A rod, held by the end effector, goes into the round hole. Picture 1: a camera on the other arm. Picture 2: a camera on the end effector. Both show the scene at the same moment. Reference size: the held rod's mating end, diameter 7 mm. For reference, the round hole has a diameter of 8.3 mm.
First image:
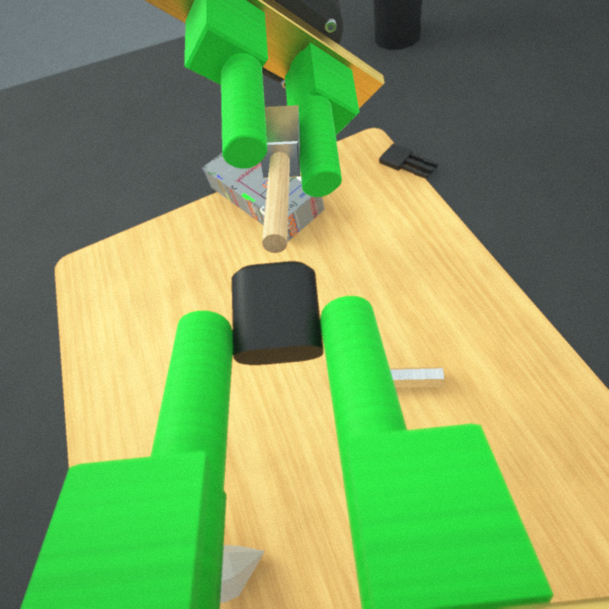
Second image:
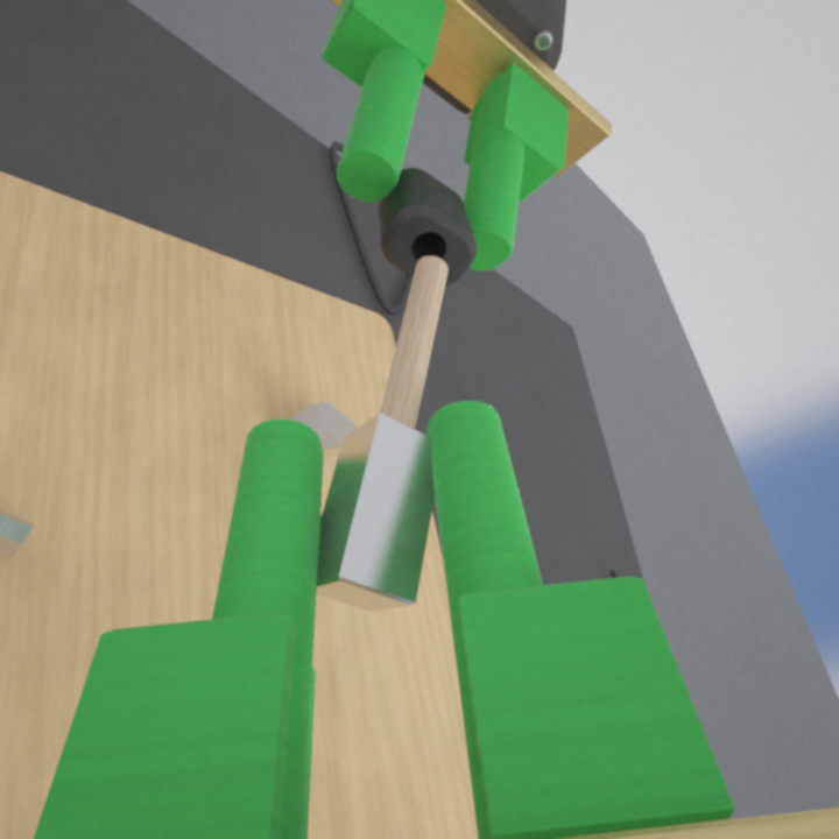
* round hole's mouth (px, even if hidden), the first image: [276, 272]
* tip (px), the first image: [274, 243]
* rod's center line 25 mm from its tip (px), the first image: [277, 192]
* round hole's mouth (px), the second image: [429, 248]
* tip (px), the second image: [432, 268]
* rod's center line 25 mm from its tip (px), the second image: [411, 357]
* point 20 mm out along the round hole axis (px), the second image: [438, 295]
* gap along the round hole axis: 9 mm
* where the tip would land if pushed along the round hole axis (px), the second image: [428, 248]
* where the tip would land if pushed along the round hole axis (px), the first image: [276, 272]
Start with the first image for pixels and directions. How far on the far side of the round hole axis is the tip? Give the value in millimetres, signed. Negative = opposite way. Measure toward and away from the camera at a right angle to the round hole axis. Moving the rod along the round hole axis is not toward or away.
0
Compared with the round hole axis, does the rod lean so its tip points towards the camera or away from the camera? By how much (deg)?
20° towards
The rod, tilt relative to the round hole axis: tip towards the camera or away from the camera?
towards
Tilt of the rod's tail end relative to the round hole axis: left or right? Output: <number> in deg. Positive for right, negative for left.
+5
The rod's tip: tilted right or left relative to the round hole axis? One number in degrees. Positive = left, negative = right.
+5
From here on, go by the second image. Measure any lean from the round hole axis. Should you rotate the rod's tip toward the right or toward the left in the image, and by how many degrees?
Toward the left, 17°
